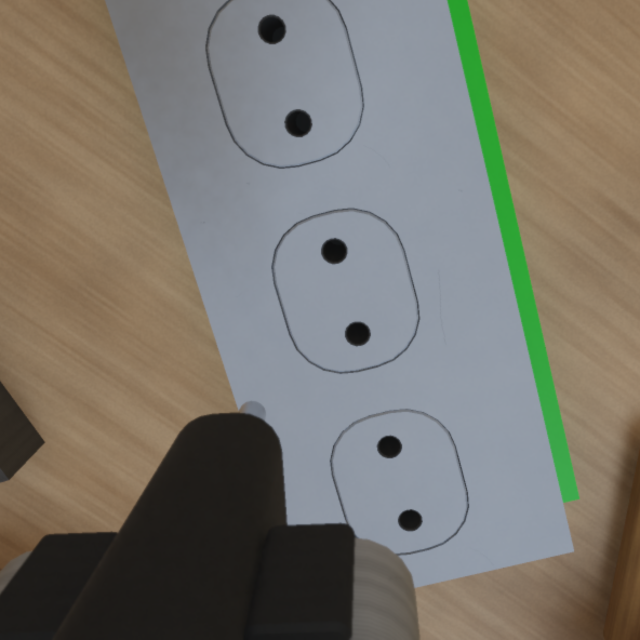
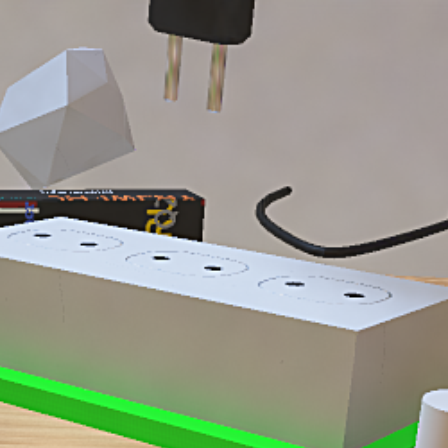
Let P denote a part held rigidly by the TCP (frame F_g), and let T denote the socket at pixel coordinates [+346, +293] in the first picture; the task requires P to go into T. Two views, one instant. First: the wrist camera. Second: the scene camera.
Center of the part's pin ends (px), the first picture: x=257, y=468
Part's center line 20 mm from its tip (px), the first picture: x=236, y=536
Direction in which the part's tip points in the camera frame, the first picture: [-0.01, -0.15, 0.99]
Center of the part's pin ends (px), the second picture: x=191, y=105
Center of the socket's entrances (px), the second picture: x=186, y=263
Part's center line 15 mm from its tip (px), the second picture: x=196, y=51
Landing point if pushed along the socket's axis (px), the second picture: x=181, y=248
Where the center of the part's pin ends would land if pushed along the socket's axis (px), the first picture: x=286, y=372
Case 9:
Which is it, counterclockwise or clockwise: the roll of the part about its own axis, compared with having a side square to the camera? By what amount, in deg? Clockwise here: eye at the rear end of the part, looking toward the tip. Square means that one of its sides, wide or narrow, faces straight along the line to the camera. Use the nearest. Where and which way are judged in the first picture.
19.8° counterclockwise
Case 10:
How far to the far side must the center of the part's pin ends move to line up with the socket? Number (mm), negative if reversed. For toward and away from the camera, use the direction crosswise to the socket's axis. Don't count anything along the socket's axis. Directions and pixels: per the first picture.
-21
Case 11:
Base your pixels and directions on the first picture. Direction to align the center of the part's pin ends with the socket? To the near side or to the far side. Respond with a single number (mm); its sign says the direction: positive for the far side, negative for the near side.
-21
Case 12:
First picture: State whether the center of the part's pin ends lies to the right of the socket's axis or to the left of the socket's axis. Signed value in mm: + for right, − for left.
-9
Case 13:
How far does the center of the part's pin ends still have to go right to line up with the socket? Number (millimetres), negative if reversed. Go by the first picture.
9
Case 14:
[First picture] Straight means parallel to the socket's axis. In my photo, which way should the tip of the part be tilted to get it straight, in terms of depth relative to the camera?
Toward the camera
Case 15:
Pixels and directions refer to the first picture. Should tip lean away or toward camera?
toward
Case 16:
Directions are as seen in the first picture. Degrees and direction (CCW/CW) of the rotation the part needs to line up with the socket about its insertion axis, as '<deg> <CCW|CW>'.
12.2 CCW
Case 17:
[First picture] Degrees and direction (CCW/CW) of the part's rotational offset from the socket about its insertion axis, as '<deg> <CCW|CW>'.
12.2 CW
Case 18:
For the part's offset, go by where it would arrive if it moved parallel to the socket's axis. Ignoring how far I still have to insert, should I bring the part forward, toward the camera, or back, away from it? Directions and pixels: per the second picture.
I should bring it forward.
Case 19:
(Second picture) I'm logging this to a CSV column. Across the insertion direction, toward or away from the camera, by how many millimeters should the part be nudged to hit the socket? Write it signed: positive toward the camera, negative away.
22
